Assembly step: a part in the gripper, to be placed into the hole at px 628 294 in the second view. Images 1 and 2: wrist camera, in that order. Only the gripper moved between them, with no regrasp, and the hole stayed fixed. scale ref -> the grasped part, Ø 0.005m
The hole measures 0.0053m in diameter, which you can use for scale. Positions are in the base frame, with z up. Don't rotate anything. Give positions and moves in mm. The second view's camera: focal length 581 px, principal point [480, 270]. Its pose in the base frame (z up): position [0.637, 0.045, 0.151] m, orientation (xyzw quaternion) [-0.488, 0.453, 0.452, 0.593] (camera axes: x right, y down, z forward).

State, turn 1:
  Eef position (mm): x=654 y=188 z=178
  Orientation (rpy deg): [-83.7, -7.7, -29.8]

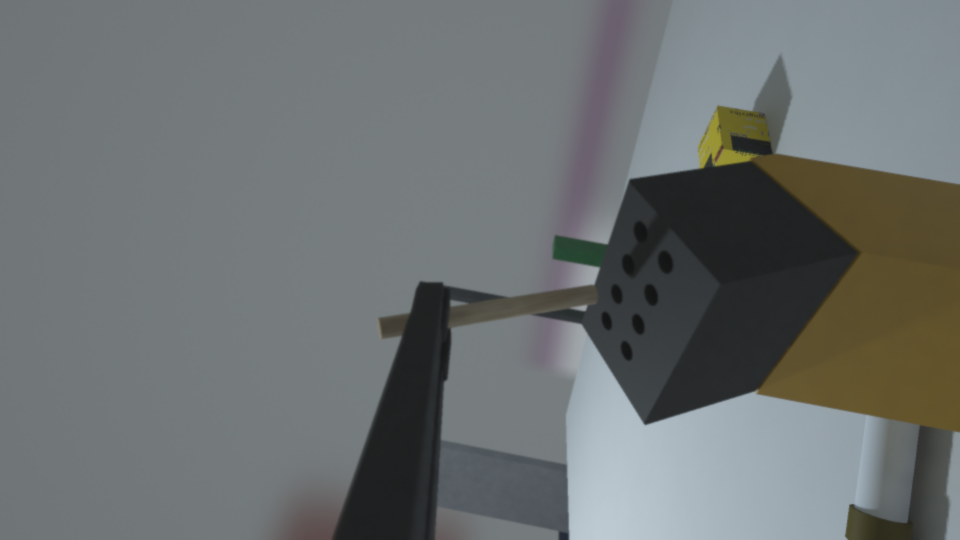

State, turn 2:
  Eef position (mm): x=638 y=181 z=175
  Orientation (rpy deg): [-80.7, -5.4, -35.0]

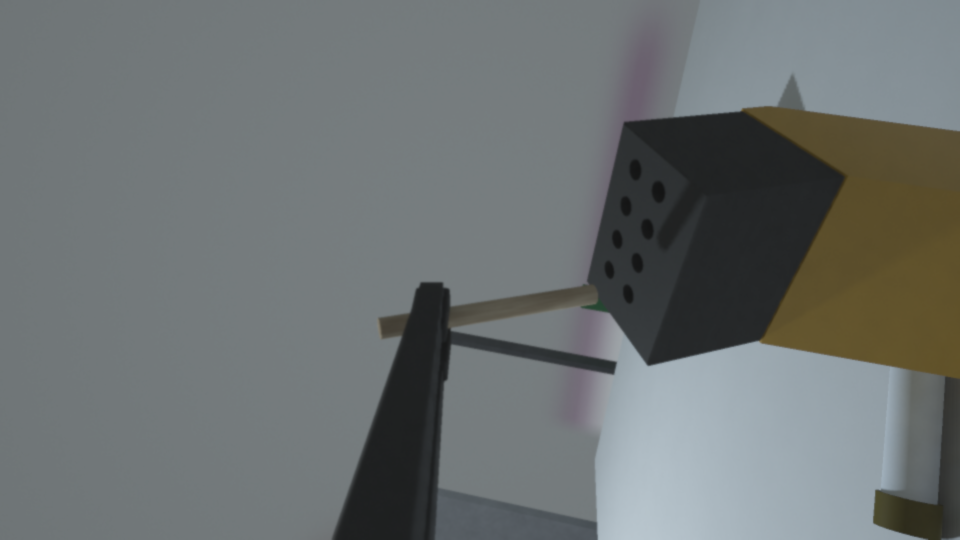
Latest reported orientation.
[-80.7, -5.4, -35.0]

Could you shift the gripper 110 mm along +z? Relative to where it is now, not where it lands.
x=0 y=0 z=110

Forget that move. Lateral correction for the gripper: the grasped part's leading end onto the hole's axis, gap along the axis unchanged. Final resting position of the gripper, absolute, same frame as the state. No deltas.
x=636 y=184 z=176

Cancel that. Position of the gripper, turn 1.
x=654 y=188 z=178

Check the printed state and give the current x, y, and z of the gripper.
x=638 y=181 z=175
